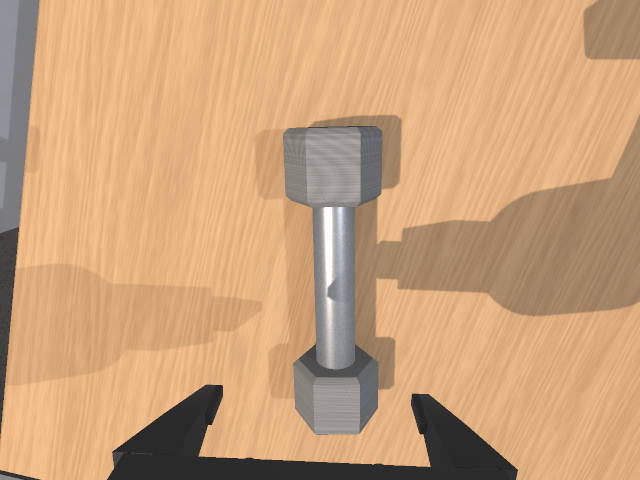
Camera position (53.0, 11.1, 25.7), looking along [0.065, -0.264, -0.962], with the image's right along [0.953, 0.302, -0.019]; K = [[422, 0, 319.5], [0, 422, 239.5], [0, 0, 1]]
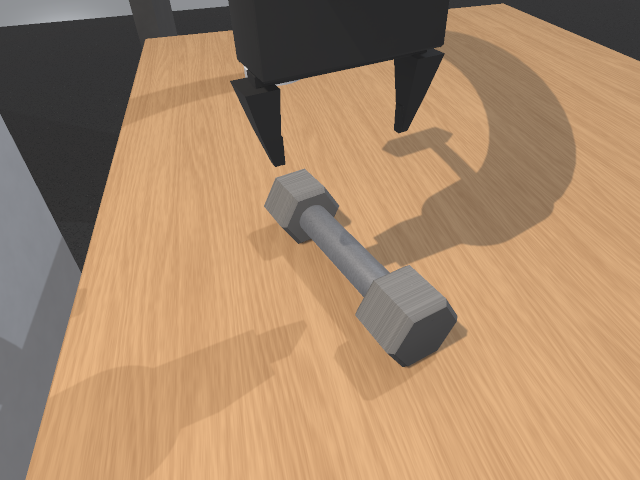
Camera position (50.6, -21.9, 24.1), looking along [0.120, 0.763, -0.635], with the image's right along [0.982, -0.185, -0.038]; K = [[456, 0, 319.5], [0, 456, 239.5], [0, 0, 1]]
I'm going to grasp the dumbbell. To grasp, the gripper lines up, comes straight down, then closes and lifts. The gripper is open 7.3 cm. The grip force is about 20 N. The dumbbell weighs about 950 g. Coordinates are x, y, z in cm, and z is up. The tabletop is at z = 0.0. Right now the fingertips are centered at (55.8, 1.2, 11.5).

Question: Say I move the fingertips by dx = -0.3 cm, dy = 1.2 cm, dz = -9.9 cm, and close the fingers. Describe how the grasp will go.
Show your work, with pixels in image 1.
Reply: Open fingertips: (263, 271) and (383, 276)
Their height above the table: 1.6 cm
Way in: clear.
The fingers overlap it by 2.0 cm from their tips.
Width at the pads: 2.4 cm
Once gripped, the pads press on it head-on.
Weight: about 950 g
Center of mass: (334, 283), 0.3 cm horizontally from the middle of where it's gripped
The pads can hold that.
Answer: It's held firmly, and lifts cleanly.

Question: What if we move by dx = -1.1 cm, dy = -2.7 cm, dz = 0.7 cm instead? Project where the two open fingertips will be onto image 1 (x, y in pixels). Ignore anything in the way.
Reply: (175, 449) and (363, 457)

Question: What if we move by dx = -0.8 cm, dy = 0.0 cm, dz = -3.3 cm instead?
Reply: (224, 341) and (382, 348)

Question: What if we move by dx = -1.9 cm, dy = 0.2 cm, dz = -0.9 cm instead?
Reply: (185, 360) and (365, 368)

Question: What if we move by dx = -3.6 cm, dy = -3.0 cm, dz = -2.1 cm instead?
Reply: (141, 395) and (304, 402)
